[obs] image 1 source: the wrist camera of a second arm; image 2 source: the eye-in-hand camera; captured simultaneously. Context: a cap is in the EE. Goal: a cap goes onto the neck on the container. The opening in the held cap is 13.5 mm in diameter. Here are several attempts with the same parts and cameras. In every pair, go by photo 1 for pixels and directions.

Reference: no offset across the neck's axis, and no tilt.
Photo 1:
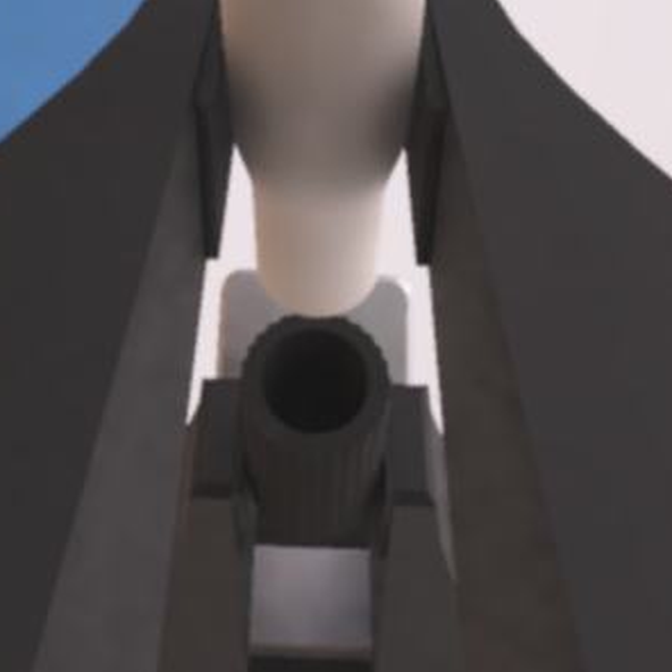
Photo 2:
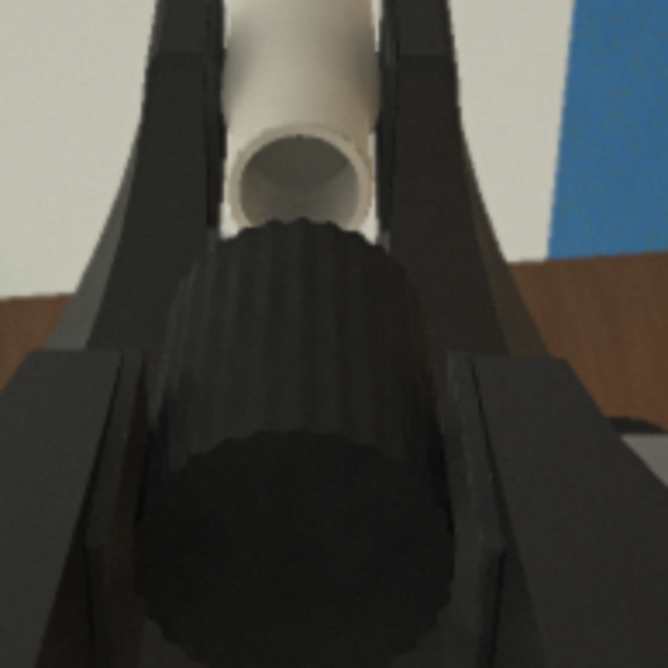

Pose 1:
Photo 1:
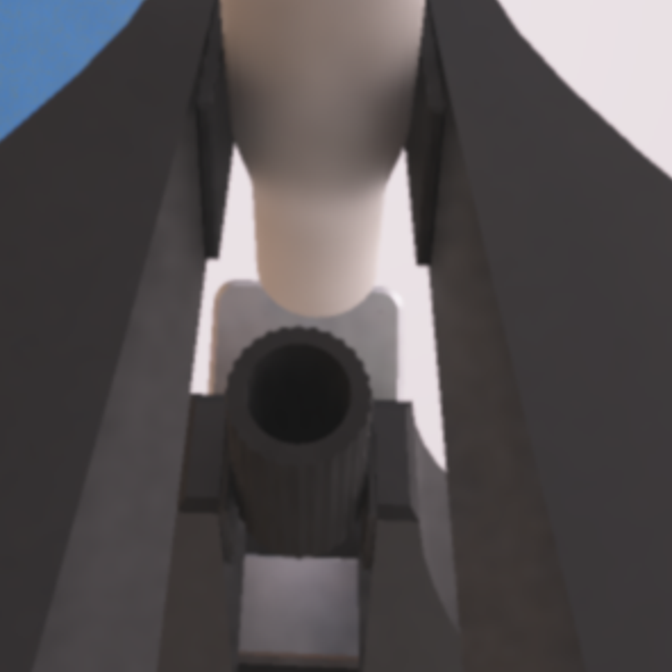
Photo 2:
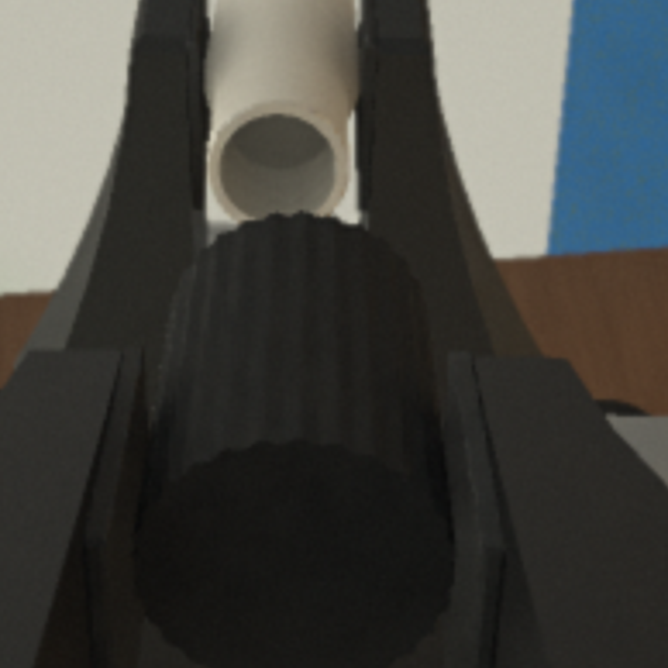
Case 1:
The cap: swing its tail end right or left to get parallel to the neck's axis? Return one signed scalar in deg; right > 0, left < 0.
0

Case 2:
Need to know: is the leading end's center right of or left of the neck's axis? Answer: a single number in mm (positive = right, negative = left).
-2.1

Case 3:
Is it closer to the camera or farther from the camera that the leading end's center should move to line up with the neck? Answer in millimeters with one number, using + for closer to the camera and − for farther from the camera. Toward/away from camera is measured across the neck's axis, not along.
0.5
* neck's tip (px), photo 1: [317, 262]
